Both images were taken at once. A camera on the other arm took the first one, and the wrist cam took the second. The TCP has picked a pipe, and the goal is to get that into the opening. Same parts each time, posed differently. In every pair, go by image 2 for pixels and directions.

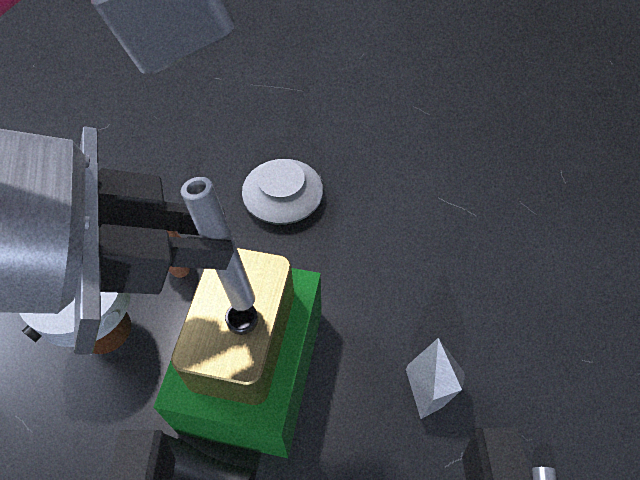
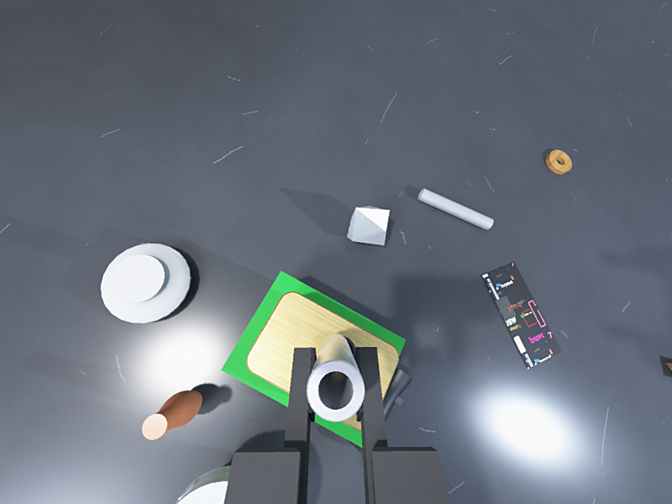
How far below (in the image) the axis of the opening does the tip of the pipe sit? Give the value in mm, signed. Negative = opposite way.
-2.9
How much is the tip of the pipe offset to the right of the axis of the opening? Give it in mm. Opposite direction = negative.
-4.1
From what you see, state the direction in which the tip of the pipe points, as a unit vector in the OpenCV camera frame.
[0.00, 0.21, 0.98]
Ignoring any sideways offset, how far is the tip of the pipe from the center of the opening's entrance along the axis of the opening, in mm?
8.3 mm

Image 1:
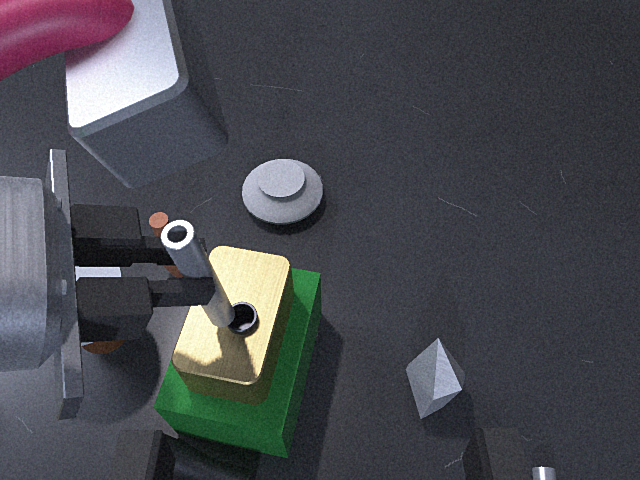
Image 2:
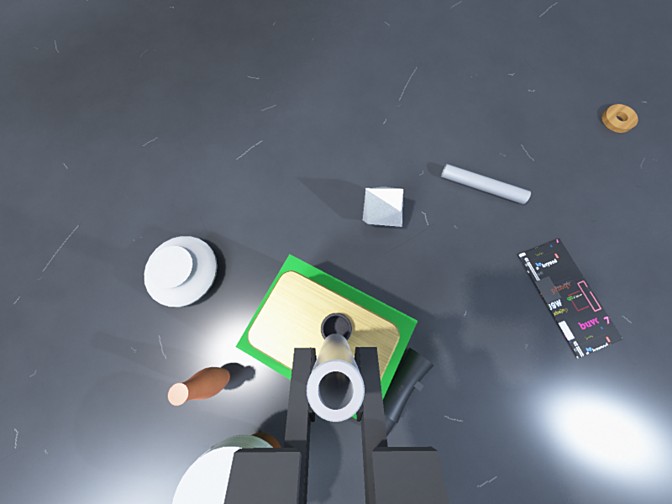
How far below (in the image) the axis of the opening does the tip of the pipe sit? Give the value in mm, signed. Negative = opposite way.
+8.5
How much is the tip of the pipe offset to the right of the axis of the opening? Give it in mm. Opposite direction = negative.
-0.2
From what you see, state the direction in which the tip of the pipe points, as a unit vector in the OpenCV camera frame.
[0.00, 0.21, 0.98]
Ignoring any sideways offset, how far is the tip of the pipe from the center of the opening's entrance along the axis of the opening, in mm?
5.7 mm
